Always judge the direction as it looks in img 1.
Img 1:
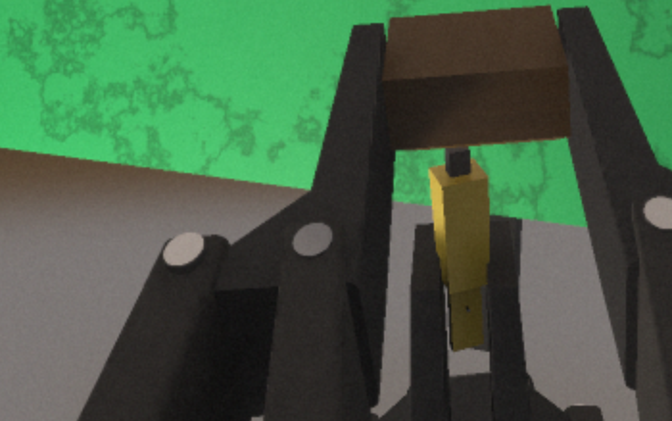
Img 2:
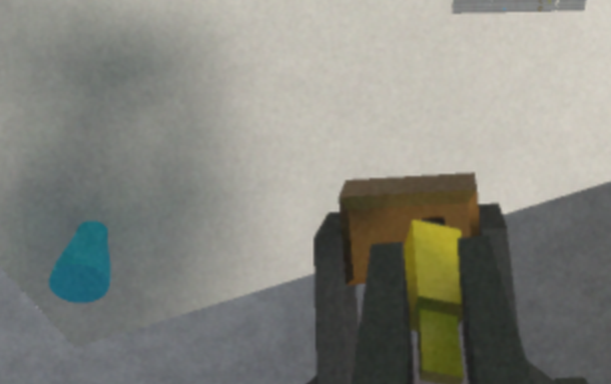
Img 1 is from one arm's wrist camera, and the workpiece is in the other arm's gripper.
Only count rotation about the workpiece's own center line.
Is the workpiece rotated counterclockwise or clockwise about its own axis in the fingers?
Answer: counterclockwise
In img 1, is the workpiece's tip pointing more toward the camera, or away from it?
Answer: toward
